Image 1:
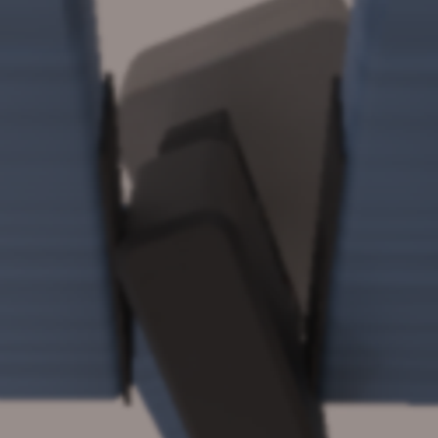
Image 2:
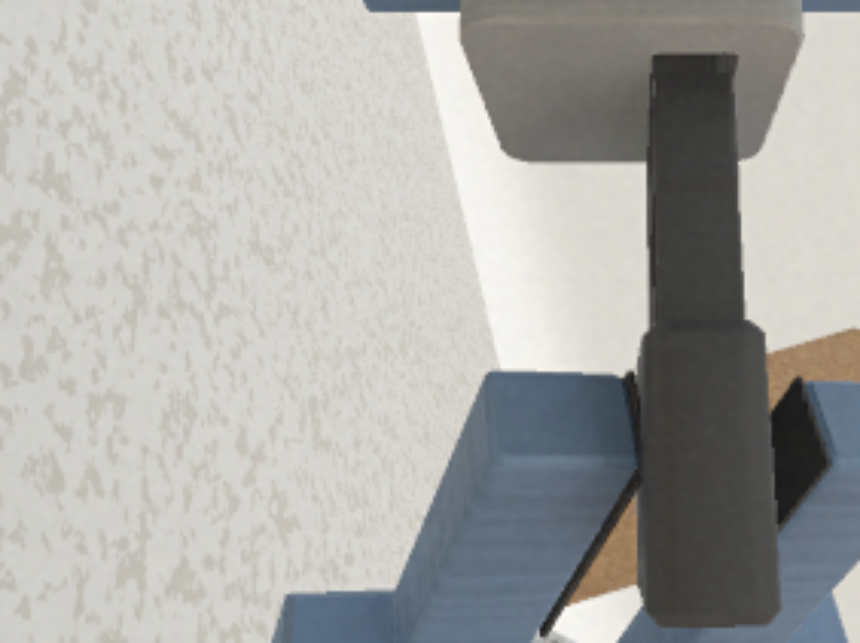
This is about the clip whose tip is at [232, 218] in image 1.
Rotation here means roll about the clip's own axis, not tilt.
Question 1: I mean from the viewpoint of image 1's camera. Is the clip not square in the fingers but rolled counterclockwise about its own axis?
yes
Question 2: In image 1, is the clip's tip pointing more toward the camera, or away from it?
away
